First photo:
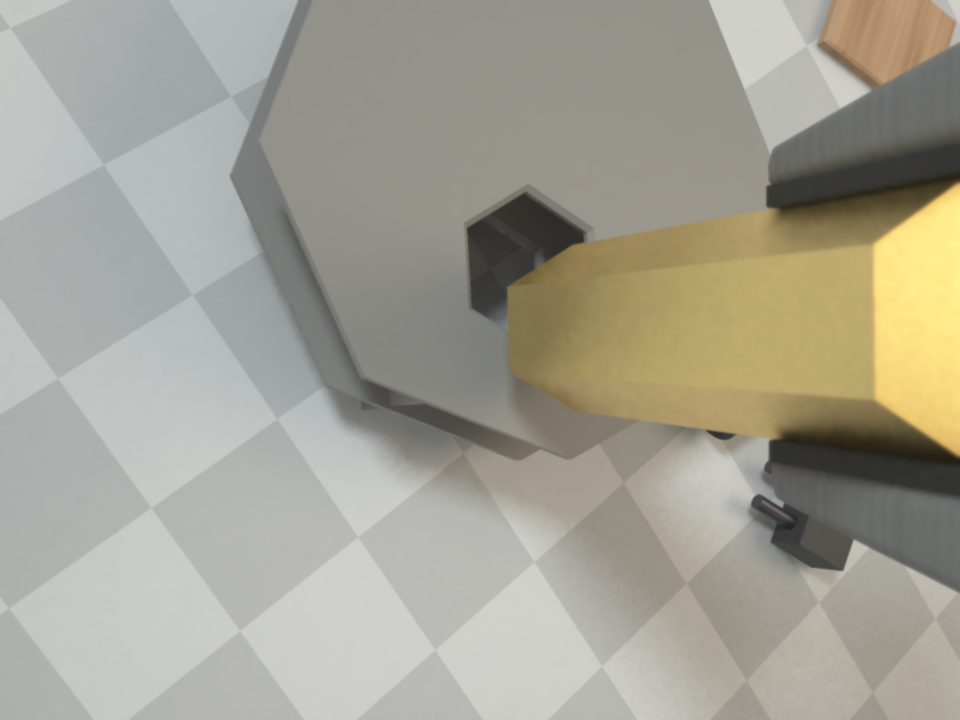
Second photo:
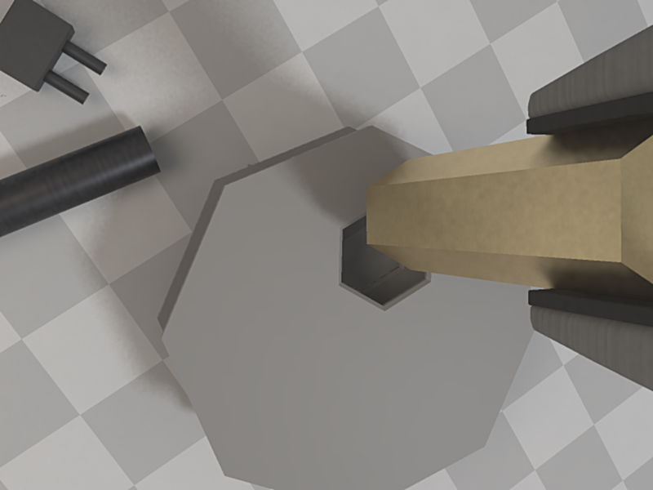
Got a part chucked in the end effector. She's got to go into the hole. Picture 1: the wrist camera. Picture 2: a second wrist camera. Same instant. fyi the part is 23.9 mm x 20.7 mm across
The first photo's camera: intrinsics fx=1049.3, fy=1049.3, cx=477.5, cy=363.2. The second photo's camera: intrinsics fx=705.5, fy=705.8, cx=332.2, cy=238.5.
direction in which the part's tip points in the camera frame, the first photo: [-0.36, -0.02, 0.93]
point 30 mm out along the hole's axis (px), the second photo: (442, 280)
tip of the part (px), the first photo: (574, 328)
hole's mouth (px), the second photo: (386, 255)
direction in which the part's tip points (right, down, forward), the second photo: [-0.36, -0.02, 0.93]
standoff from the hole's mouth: 11.6 mm
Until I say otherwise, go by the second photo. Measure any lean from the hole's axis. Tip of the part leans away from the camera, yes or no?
No
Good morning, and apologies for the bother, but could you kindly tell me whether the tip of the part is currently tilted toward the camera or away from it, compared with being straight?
Toward
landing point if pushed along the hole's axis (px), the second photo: (390, 209)
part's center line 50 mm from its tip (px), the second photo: (565, 211)
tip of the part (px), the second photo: (410, 214)
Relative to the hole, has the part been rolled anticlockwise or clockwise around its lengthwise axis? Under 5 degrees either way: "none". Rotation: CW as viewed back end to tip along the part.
none
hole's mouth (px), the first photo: (533, 268)
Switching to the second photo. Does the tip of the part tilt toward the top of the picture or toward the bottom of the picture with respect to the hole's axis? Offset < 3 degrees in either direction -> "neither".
down
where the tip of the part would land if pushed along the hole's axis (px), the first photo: (535, 337)
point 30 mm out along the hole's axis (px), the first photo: (645, 227)
